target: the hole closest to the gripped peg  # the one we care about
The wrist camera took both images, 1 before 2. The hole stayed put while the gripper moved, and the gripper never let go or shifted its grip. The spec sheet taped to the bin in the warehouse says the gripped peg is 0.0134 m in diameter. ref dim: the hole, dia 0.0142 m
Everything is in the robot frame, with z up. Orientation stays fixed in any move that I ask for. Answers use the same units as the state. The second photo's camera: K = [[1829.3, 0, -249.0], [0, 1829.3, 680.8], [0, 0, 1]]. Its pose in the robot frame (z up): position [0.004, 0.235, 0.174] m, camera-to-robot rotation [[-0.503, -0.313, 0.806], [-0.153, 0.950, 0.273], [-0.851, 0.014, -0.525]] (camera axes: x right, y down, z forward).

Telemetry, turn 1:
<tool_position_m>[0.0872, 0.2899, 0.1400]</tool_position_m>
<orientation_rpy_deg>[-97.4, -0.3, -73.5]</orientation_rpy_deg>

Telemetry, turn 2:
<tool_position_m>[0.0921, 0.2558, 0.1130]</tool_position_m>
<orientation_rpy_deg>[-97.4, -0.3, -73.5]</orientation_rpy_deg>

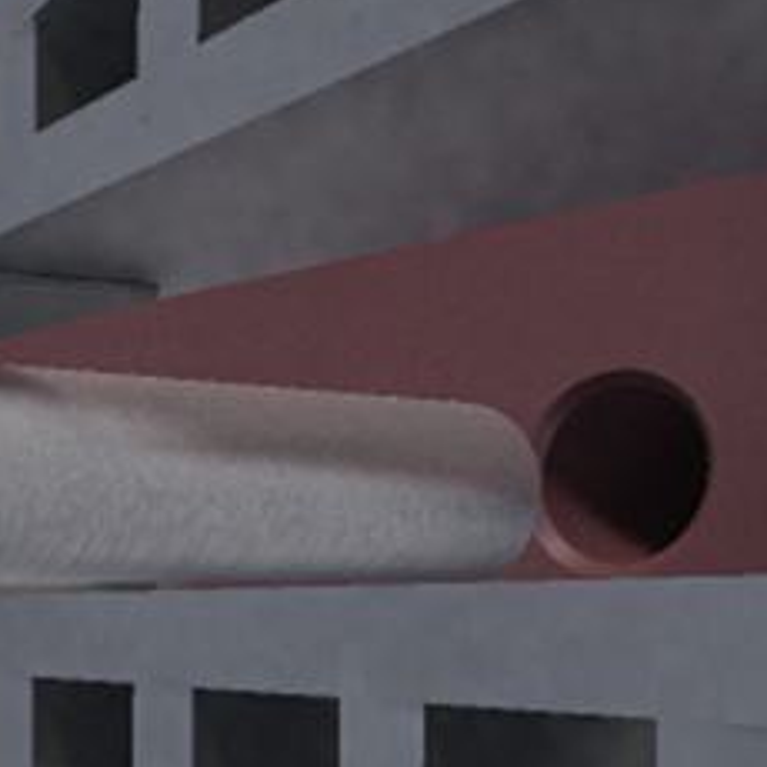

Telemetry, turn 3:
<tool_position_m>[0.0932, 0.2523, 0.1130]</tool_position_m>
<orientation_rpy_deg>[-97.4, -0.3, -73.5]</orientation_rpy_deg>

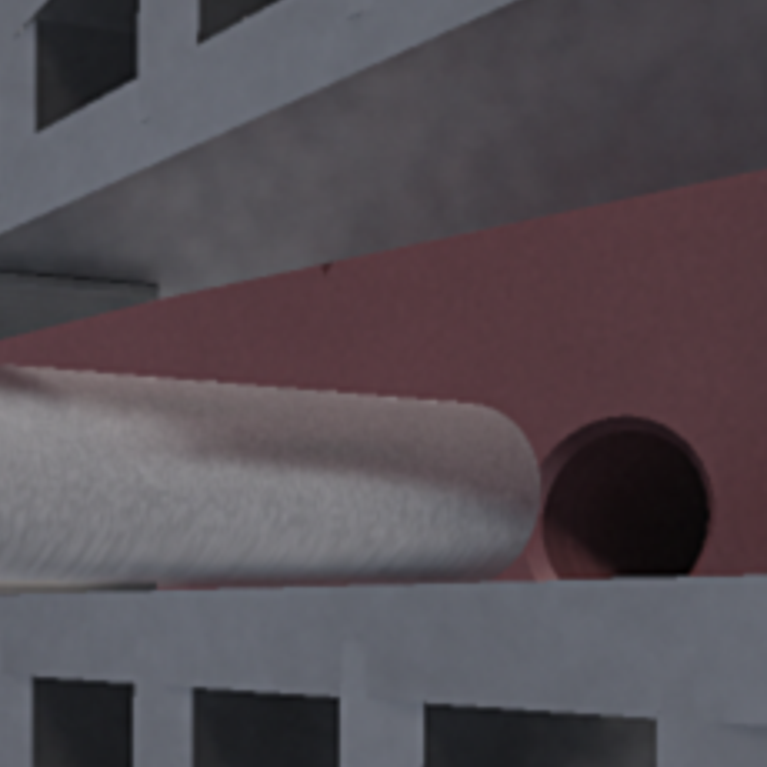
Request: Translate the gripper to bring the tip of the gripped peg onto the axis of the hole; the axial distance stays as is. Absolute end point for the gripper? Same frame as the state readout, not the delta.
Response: [0.0931, 0.2534, 0.1130]
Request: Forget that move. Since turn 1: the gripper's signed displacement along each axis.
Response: [0.0060, -0.0376, -0.0270]
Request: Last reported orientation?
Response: [-97.4, -0.3, -73.5]
